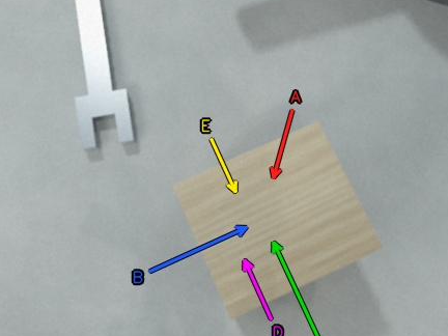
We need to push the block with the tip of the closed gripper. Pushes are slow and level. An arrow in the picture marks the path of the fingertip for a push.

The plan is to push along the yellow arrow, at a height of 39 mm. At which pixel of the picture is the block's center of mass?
[267, 219]

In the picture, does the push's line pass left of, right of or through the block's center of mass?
Left of it

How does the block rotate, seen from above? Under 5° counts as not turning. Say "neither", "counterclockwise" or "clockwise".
counterclockwise
